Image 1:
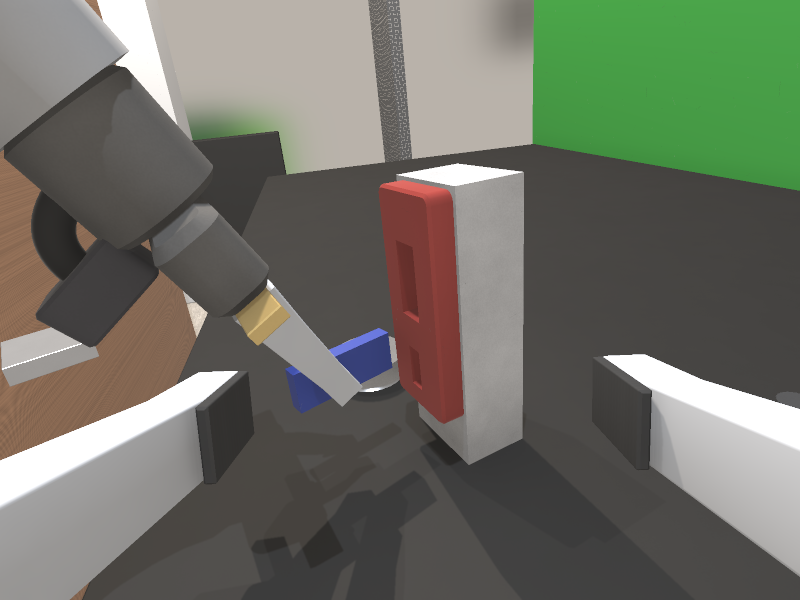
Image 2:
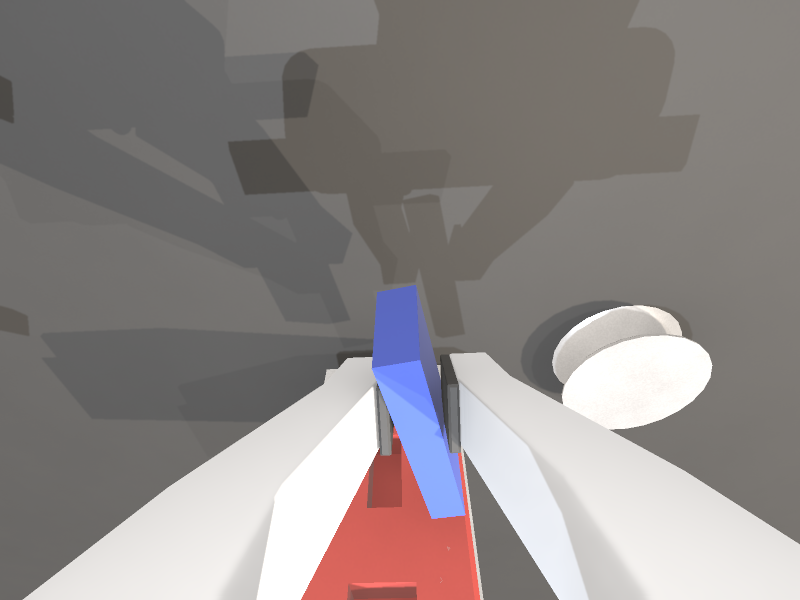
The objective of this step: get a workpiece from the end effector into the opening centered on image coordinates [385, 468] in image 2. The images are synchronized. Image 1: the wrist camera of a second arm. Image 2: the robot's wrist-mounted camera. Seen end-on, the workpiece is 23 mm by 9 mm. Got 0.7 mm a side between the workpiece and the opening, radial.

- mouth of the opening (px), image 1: [415, 367]
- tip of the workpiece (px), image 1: [385, 347]
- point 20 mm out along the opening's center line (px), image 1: [384, 379]
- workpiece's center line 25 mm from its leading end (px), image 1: [349, 364]
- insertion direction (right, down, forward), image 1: [0.87, -0.27, 0.41]
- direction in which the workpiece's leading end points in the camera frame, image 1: [0.78, -0.32, 0.54]
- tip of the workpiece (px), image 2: [444, 475]
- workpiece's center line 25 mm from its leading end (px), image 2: [428, 424]
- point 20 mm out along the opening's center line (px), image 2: [380, 431]
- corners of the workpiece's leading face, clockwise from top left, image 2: [427, 442], [456, 438], [465, 515], [431, 518]
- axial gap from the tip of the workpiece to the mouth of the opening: 9.0 mm
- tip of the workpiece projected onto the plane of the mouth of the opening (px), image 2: [444, 491]
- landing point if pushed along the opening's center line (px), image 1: [399, 343]
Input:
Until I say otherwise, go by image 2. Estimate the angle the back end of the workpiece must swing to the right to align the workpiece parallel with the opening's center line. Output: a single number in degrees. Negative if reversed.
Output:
10
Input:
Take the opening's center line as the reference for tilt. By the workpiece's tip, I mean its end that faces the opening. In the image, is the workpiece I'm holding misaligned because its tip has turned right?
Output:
Yes
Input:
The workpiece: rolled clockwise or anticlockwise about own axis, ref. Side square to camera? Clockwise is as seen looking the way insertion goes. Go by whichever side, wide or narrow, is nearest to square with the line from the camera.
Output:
clockwise
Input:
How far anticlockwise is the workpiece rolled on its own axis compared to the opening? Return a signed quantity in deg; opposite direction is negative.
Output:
0
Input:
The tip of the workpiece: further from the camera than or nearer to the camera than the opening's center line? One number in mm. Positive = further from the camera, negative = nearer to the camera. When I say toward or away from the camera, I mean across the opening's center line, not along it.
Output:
-8.6
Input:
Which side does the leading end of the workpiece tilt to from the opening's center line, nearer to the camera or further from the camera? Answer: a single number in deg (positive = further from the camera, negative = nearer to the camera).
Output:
-1
